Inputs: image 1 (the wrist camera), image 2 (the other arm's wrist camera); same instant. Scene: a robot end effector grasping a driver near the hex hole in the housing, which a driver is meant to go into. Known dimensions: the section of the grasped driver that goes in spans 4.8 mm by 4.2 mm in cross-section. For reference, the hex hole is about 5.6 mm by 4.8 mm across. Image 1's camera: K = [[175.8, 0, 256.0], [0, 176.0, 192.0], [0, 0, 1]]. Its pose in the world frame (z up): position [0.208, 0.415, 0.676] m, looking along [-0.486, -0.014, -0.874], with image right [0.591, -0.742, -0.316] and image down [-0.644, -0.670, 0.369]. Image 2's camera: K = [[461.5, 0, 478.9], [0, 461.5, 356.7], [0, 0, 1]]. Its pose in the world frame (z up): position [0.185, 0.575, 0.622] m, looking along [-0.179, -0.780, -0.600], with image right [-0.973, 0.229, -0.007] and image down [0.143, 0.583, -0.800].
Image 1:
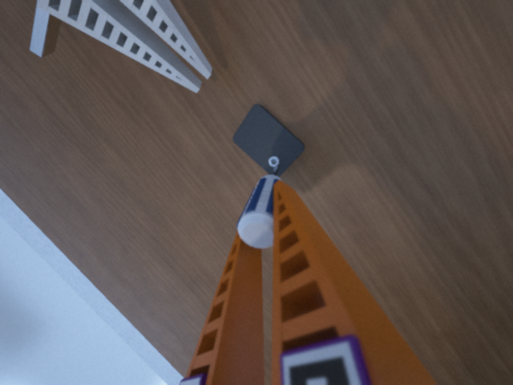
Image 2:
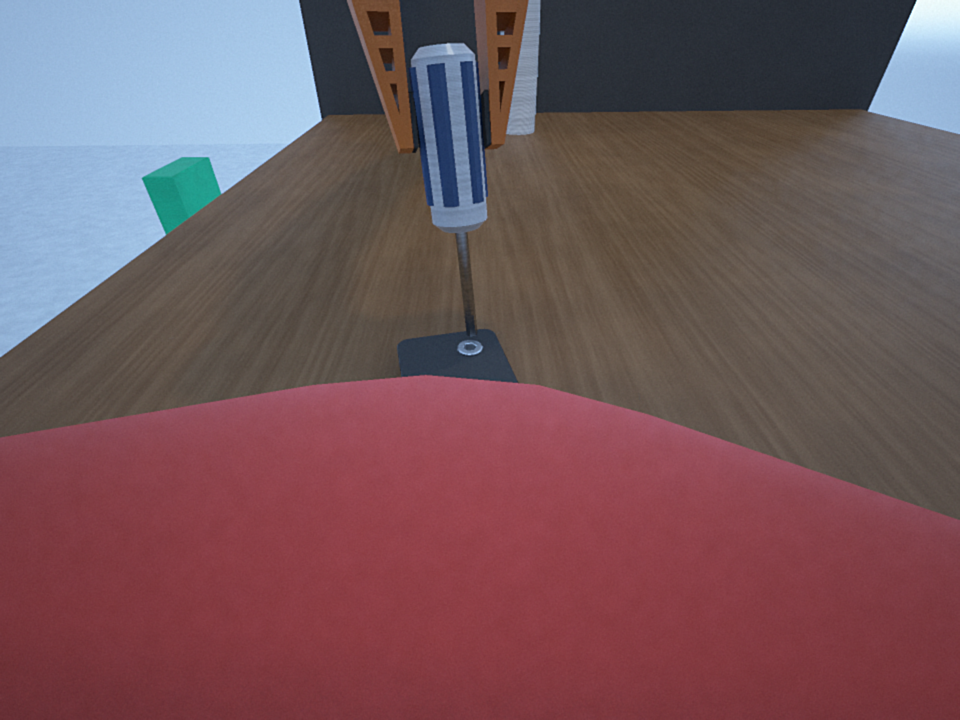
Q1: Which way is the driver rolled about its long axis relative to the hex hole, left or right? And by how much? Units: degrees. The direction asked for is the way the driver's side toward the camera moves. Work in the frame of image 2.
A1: Hard to tell from this view: probably between 30° left and 6° right. I'd look again from closer, or from another side.

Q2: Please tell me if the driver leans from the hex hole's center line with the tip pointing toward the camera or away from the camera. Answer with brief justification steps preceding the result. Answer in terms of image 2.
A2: If it were straight, the driver would be seen about 56° from end-on
It's seen about 63° from end-on
Its rear end leans 63 - 56 = 7° away from the camera, so its tip points toward the camera
Final answer: Toward

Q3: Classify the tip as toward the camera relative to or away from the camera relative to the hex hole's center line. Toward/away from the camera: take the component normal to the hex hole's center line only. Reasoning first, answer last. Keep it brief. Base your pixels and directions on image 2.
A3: Image 2: tip at (472, 334), hex hole at (469, 346)
Image 1: tip at (276, 168), hex hole at (273, 161)
Let g be the gap along the axis, d the offset away from image 2's camera, and s the offset to the right in image 2
s ≈ 1.1 mm
In image 2 it looks 5.1 mm out along the axis: 0.81 g + 0.58 d = 5.1
In image 1 it looks 6.1 mm across the axis (down is positive): 0.99 d - 0.11 s = 6.1
Solving: g = 1.8 mm, d = 6.3 mm
Final answer: Away

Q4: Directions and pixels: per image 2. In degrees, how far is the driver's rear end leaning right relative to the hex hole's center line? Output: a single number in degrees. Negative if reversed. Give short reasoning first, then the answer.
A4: Tip at (472, 334)
50 mm back along its center line: (459, 215)
If it were straight, that would be at (469, 220)
The difference has a component of 10.4 px left
At about 2.72 px/mm, that's 10.4 / 2.72 = 3.8 mm
Its rear end leans asin(3.8 / 50) = 4° that way, so its tip points right
Final answer: -4

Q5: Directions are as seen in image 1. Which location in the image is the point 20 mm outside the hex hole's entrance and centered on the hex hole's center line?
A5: (268, 166)

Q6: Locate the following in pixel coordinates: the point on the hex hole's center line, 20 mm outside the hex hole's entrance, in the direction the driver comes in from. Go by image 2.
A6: (468, 305)

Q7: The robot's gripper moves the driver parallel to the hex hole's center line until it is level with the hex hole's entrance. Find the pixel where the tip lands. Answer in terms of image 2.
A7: (472, 337)

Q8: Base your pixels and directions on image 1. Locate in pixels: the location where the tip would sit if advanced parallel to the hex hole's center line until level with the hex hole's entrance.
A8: (276, 167)

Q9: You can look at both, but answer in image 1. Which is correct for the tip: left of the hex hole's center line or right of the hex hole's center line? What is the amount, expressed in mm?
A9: Right, 3.2 mm
